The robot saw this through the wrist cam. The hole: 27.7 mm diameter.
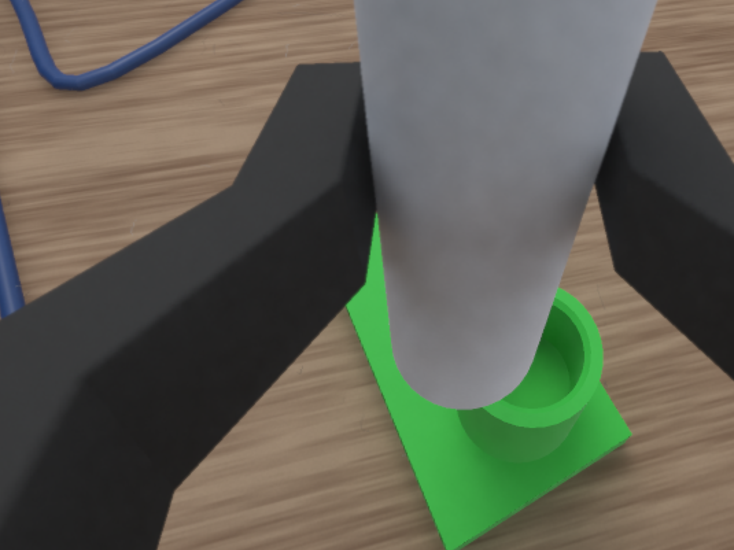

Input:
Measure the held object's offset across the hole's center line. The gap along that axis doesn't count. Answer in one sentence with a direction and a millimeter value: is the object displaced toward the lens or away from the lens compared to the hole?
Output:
It is displaced 14.3 mm toward the lens.
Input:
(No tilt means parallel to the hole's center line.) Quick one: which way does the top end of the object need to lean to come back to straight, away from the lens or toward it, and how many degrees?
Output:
Toward the lens, 2°
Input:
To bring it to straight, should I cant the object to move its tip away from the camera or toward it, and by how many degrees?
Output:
Tip away from the camera, 2°
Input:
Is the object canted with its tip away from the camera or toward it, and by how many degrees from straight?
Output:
Tip toward the camera, 2°
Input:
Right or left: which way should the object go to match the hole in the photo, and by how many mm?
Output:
Right, 14.6 mm
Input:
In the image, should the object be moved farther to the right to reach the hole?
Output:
Yes
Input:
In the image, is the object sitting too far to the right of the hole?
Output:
No
